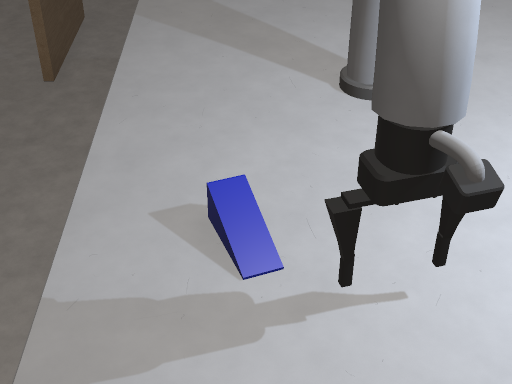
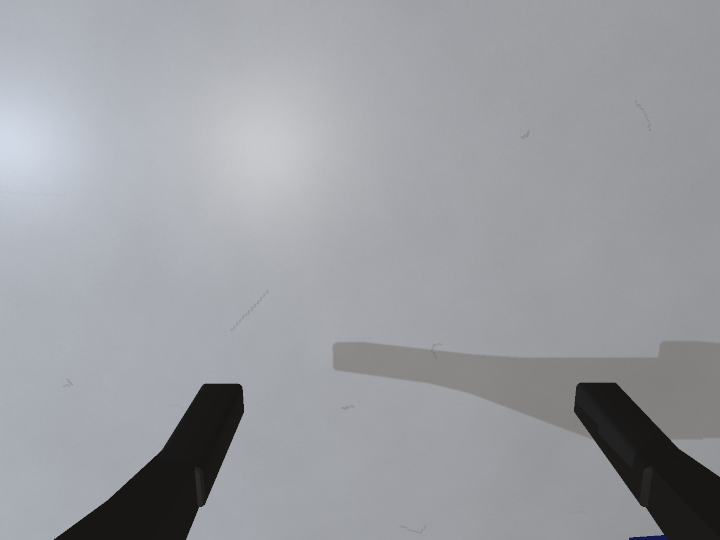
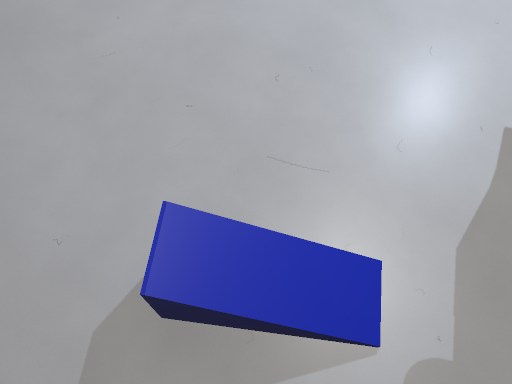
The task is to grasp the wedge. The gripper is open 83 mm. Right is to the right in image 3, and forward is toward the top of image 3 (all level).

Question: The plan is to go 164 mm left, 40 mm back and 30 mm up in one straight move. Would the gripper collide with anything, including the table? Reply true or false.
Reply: false
